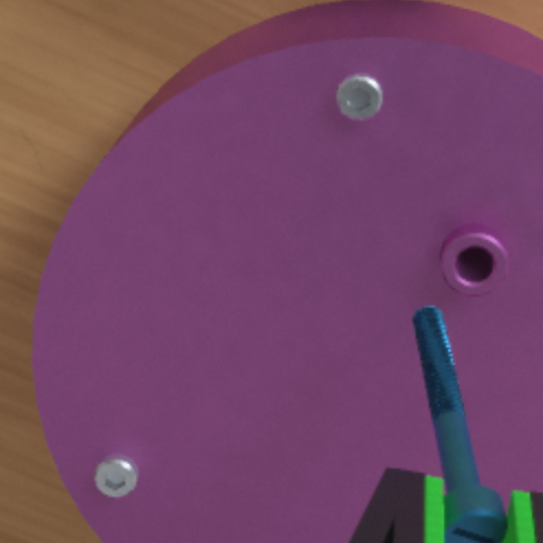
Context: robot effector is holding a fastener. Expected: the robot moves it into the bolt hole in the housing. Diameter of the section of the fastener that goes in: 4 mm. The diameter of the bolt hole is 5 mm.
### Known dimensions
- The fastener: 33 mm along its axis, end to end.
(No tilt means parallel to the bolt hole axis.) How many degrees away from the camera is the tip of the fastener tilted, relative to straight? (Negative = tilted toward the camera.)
-19°
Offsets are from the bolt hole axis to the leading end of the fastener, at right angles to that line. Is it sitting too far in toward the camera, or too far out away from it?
Too far out away from it
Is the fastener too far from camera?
Yes
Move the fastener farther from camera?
No
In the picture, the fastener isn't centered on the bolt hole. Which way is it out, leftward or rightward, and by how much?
Leftward, 6 mm
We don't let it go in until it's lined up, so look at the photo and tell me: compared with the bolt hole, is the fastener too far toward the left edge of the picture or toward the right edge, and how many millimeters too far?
Toward the left edge, 6 mm
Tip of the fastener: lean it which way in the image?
Right
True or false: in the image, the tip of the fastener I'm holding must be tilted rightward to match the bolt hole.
True
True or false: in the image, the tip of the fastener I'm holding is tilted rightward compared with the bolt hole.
False
